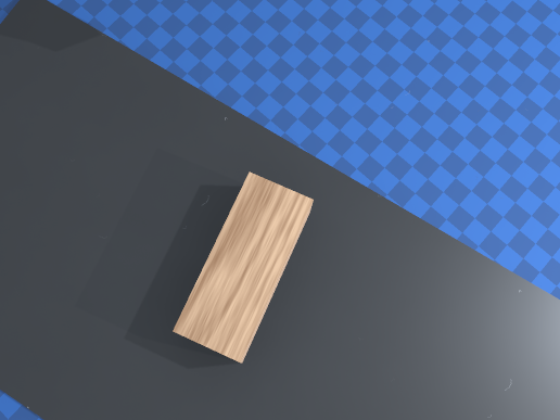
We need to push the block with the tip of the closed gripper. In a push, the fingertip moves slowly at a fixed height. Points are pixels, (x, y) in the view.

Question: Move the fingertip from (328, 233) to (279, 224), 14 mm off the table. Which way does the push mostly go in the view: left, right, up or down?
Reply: left

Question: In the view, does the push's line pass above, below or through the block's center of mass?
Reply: Above it

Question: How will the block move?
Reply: It slides, and turns counterclockwise by about 20° (seen from above).
